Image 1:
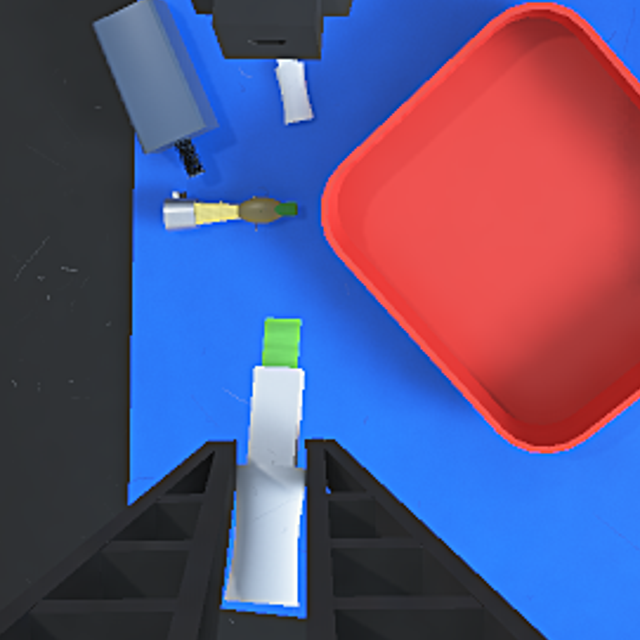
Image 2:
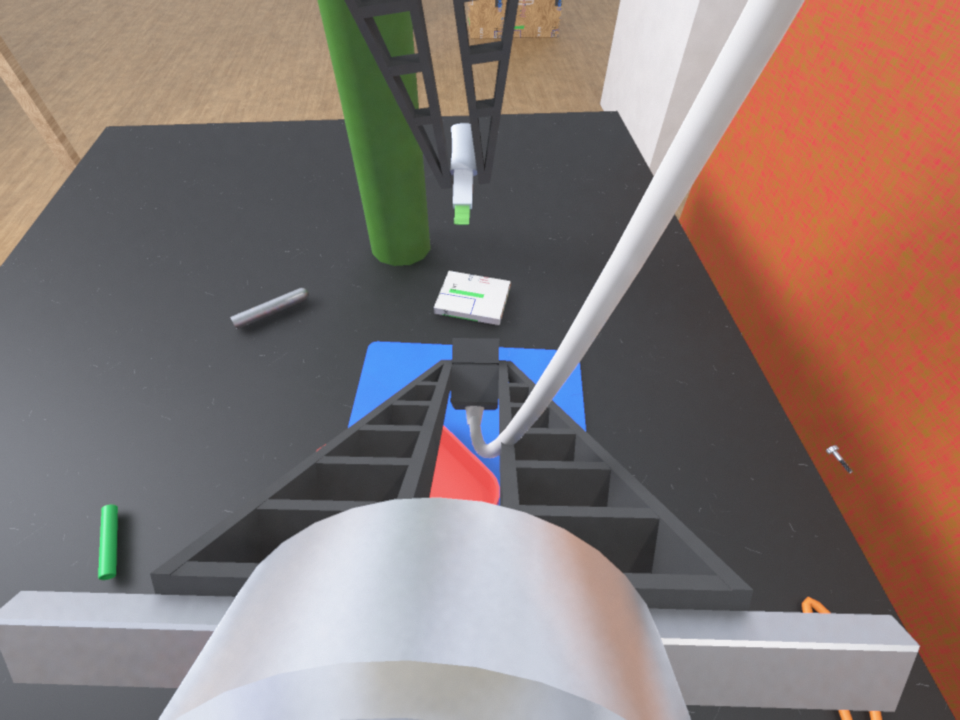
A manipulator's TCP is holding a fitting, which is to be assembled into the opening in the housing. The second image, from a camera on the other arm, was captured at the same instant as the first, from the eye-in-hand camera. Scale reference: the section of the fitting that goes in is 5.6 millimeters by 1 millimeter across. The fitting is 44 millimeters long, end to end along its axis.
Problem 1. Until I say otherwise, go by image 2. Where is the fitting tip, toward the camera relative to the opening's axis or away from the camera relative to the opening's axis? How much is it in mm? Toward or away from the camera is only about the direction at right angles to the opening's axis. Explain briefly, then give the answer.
Image 2: tip at (461, 224), opening at (476, 343)
Image 1: tip at (283, 319), opening at (267, 42)
Let g be the gap along the axis, d the offset away from image 2's camera, and s the offset to the right in image 2
s ≈ -6.8 mm
In image 2 it looks 45.9 mm out along the axis: 0.96 g - 0.3 d - 0.01 s = 45.9
In image 1 it looks 40.6 mm out along the axis: 0.9 g + 0.43 d + 0.09 s = 40.6
Solving: g = 47.0 mm, d = -2.5 mm
So: toward, 2.5 mm

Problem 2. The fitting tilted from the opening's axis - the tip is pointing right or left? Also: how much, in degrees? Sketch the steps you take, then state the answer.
Tip at (461, 224)
30 mm back along its center line: (464, 158)
If it were straight, that would be at (464, 158)
The difference has a component of 0.0 px left
At about 2.48 px/mm, that's 0.0 / 2.48 = 0.0 mm
Its tail end leans asin(0.0 / 30) = 0° that way
So: 0°
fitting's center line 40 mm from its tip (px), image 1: (263, 576)
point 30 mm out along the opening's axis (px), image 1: (252, 218)
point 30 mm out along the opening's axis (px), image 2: (478, 268)
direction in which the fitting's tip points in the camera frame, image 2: [-0.02, 0.96, -0.26]
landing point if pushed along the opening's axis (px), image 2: (457, 340)
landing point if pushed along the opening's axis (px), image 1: (306, 34)

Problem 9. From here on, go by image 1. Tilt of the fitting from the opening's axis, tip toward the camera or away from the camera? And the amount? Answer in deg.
0°

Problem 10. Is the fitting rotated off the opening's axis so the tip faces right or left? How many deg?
0°
